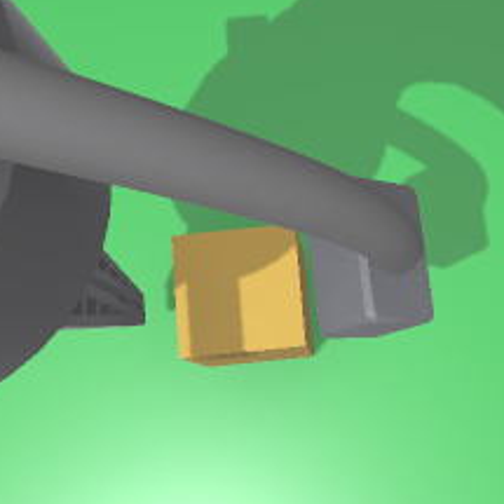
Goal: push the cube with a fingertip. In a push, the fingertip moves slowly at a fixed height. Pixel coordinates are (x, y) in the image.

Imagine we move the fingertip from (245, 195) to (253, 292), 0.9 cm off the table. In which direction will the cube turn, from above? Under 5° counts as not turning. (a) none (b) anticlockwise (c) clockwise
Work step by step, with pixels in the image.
In the image, it goes mostly down.
The center of mass is at (248, 300). Projected to the push's height, it's at (254, 306).
The push's line passes through the center of mass.
Pushing down, through the center of mass, slides it with almost no turn.
Answer: a
